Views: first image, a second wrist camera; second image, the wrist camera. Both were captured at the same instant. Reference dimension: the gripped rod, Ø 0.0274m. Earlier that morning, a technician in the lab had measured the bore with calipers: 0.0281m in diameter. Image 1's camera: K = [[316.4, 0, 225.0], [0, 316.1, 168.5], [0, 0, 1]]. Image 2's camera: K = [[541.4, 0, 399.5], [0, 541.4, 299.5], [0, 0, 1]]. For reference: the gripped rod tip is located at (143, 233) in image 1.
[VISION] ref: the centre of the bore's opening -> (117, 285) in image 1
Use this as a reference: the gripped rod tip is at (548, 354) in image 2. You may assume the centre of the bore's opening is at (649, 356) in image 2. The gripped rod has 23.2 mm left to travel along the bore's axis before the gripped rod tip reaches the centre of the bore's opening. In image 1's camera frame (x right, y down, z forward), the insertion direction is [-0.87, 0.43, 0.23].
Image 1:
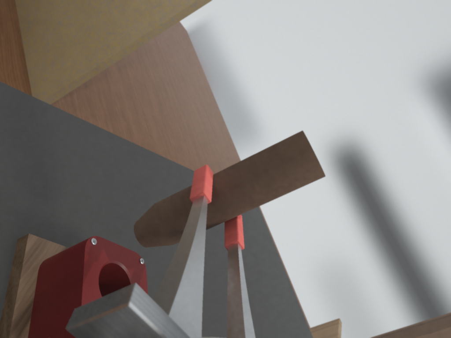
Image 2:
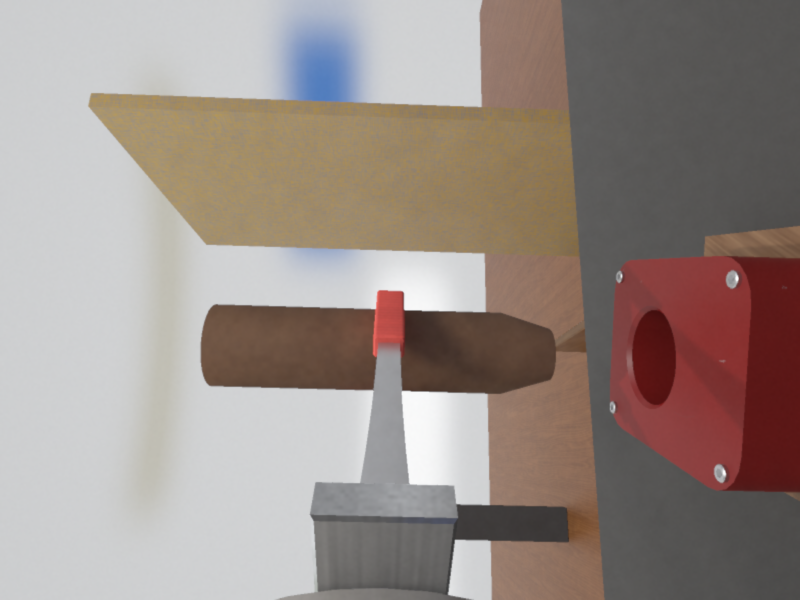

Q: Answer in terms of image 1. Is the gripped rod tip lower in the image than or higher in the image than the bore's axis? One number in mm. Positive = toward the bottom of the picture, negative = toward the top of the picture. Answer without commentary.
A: -21.7

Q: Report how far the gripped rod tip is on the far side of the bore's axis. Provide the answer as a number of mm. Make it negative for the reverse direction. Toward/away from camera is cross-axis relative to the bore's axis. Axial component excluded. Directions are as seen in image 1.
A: 9.0
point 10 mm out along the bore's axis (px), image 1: (130, 279)
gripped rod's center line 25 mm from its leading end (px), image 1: (176, 217)
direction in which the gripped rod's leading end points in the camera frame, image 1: [-0.87, 0.43, 0.23]
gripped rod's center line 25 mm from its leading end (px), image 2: (474, 352)
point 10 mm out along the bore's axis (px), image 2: (615, 355)
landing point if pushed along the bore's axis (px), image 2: (616, 356)
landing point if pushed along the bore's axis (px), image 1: (113, 247)

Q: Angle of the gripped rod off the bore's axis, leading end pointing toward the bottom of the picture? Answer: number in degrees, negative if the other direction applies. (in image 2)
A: 0.0

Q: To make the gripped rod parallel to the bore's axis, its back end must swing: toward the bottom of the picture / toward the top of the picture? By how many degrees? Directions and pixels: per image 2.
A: 0.0°
